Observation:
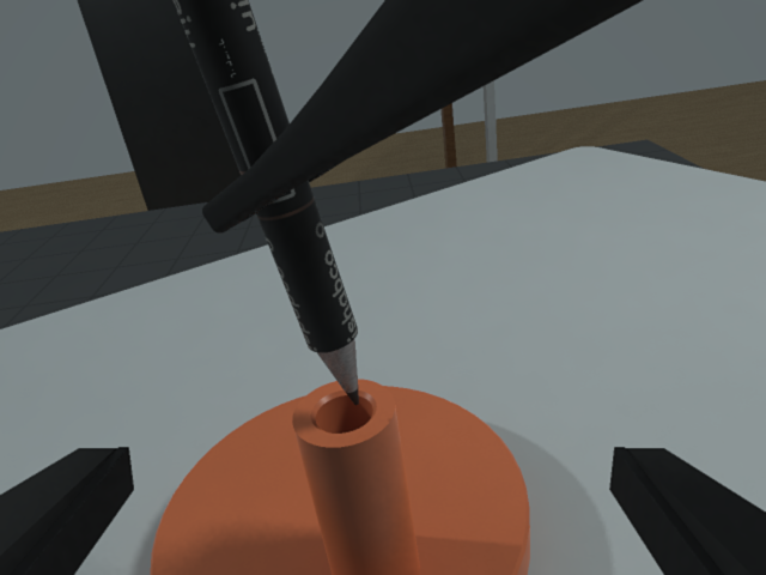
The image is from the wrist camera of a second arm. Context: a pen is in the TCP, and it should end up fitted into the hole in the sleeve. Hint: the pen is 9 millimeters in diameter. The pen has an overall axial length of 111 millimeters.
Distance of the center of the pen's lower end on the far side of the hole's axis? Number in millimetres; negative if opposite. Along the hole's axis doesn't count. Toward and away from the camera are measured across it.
-3
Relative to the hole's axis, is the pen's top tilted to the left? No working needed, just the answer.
yes
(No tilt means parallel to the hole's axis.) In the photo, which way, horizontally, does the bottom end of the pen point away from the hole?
Right
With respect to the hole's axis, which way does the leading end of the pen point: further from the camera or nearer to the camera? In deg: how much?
0°
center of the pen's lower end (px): (356, 403)
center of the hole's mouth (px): (343, 410)
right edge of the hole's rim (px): (372, 404)
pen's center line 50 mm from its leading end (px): (261, 139)
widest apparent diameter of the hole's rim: 59 px
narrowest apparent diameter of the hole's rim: 37 px
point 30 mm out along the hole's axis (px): (314, 269)
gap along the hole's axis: 4 mm
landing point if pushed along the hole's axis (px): (359, 418)
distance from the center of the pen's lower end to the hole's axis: 4 mm
